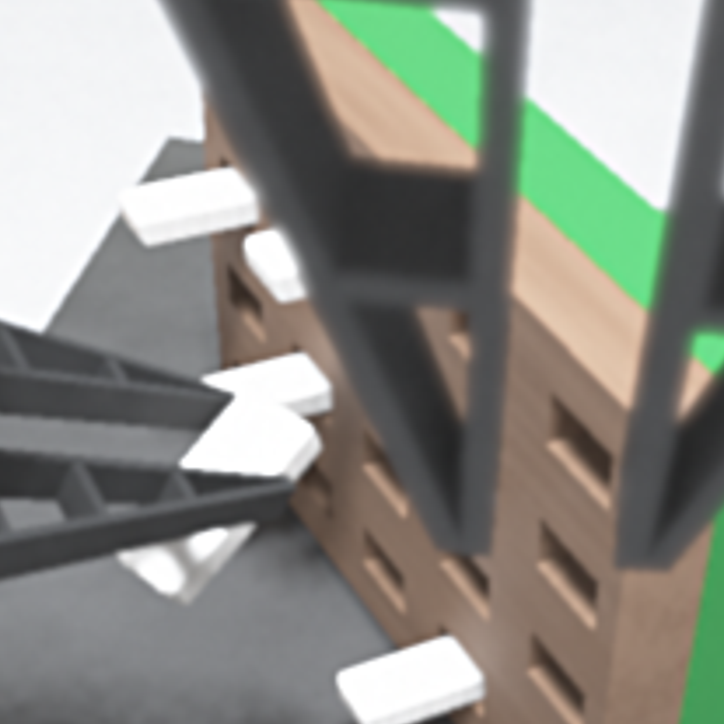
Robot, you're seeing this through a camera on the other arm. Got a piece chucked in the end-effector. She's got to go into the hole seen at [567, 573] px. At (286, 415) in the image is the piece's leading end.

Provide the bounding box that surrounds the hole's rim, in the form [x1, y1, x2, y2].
[536, 517, 598, 630]
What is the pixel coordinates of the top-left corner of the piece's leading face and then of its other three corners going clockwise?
(255, 391), (311, 428), (317, 439), (263, 402)
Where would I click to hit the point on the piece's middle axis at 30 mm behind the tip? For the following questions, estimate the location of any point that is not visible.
(174, 546)
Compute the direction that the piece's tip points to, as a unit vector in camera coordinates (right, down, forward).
[0.62, -0.78, 0.14]
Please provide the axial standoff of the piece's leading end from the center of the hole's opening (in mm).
46.9 mm
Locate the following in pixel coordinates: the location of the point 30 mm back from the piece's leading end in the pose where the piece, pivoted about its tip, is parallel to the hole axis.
(120, 459)
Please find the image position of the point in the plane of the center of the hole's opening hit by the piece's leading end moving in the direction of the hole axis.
(521, 353)
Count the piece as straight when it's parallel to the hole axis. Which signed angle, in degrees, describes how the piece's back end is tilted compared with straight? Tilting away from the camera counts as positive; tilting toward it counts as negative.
+8°
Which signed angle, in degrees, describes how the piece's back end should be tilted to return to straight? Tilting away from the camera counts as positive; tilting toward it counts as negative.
-8°
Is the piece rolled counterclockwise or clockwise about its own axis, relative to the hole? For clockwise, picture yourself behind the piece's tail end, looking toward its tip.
clockwise
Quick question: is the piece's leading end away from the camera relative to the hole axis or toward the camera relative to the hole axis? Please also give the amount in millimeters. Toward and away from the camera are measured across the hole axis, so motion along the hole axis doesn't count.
toward, 7.4 mm
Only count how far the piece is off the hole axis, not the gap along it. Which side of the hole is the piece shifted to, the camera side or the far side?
The camera side, 7.4 mm.
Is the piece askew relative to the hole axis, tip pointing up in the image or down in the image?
up
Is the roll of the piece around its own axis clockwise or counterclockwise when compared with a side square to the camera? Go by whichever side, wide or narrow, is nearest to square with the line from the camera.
counterclockwise
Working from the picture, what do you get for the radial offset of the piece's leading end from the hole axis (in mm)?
42.1 mm
